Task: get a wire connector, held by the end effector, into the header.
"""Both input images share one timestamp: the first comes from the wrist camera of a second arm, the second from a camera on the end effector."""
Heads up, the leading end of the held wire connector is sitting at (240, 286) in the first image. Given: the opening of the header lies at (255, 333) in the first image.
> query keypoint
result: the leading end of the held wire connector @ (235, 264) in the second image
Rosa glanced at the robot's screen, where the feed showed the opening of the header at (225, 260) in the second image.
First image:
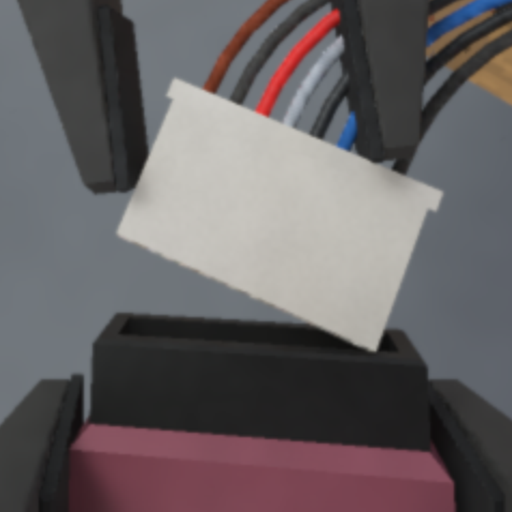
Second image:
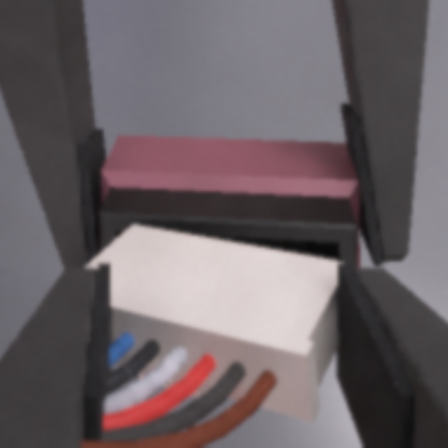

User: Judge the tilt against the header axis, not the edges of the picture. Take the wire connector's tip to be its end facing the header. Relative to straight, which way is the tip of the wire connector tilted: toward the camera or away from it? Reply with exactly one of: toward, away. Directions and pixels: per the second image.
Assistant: toward

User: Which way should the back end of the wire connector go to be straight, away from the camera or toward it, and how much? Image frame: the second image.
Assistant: Toward the camera, 3 degrees.
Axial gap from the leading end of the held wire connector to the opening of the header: 5.1 mm

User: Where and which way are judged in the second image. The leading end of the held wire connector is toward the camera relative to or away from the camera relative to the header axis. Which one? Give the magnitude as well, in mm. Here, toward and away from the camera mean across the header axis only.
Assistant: Toward, 2.5 mm

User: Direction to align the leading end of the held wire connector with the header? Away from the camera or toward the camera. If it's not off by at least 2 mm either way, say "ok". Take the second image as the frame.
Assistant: Away
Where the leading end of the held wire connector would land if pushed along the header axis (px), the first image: (240, 340)
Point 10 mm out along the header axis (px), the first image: (255, 232)
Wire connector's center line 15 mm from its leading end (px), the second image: (175, 340)

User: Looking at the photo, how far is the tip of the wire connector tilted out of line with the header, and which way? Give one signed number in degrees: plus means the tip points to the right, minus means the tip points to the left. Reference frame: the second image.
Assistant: 22°
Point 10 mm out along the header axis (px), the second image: (221, 309)
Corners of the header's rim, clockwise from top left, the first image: (129, 317), (388, 333), (399, 352), (117, 334)

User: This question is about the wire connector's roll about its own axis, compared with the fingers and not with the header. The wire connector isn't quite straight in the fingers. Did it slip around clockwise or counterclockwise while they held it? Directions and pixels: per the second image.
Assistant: It slipped around counterclockwise, 7 degrees.

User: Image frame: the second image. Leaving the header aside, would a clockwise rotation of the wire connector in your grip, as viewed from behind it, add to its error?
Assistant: No
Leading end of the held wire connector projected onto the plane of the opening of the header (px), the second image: (236, 241)

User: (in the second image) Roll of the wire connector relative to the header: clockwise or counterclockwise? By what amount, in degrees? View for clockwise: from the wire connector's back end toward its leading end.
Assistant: Counterclockwise, 5°

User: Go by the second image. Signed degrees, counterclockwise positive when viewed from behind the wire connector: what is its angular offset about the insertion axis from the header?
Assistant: +5

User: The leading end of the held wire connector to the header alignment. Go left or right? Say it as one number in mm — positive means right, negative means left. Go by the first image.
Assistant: 1.5

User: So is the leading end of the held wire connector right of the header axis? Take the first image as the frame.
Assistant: No
